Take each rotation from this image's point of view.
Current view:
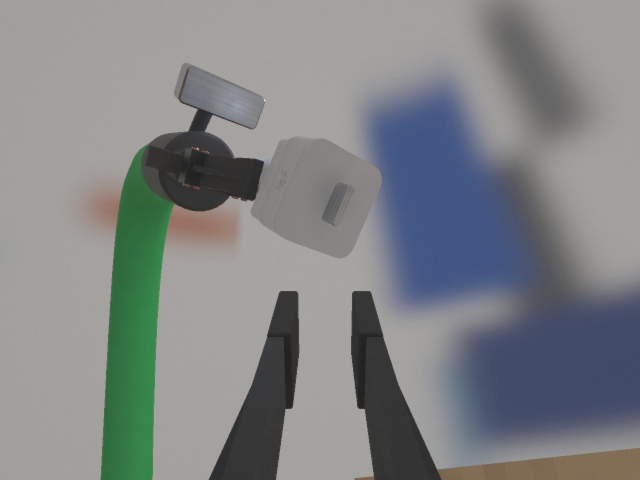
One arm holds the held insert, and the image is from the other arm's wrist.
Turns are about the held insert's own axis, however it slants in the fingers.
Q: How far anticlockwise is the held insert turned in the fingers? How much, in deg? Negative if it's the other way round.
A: -7
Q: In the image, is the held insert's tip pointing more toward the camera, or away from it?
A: toward
